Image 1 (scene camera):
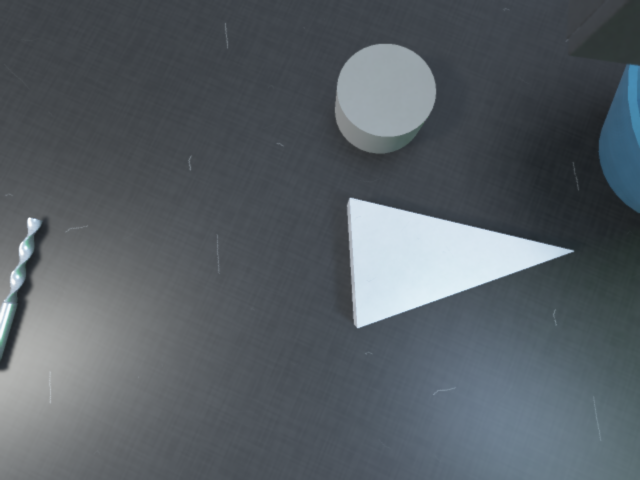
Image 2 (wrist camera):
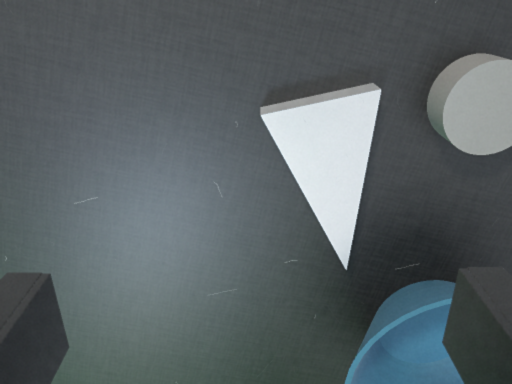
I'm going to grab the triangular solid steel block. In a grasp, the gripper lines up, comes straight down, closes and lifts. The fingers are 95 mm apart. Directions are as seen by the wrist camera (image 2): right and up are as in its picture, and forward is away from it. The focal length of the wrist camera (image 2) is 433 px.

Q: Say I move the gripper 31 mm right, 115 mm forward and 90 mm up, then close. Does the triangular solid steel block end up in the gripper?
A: No.
